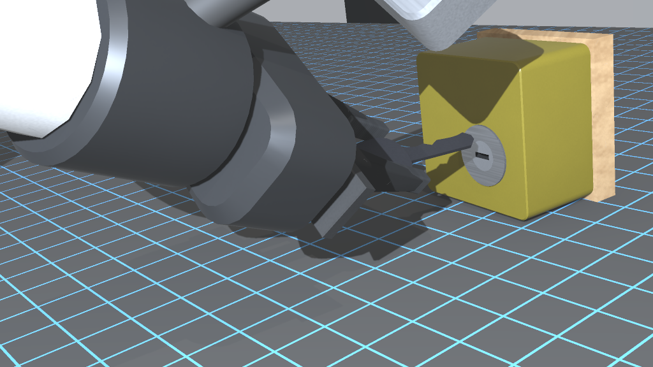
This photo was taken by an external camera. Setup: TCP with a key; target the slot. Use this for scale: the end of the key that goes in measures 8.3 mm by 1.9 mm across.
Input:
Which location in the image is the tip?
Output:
[472, 138]
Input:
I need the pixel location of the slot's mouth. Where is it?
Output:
[482, 155]
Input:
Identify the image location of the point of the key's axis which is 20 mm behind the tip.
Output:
[433, 148]
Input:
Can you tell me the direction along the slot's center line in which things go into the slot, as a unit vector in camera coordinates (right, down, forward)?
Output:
[0.84, -0.26, 0.47]
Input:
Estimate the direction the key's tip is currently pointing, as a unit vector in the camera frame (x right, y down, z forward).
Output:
[0.89, -0.24, 0.38]
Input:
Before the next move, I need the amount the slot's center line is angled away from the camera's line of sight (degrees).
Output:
50.7
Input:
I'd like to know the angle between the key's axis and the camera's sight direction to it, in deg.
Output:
56.6
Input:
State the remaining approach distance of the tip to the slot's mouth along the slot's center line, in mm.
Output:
11.6 mm
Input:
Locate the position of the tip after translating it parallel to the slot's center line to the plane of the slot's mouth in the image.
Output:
[491, 132]
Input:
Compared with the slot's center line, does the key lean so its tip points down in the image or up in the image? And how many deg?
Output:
2.5 degrees down
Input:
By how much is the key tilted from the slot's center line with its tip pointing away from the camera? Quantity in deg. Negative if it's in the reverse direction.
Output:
-5.5
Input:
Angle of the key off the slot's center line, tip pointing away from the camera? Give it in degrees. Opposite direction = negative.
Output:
-5.5
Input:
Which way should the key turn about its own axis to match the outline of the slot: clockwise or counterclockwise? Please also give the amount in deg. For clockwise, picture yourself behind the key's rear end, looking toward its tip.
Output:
34.3 degrees counterclockwise
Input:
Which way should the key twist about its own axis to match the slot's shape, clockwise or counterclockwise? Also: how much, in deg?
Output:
34.3 degrees counterclockwise
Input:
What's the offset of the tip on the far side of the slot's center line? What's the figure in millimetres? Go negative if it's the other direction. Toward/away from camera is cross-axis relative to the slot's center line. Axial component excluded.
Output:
-11.3
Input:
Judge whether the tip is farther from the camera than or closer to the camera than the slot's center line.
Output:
Closer
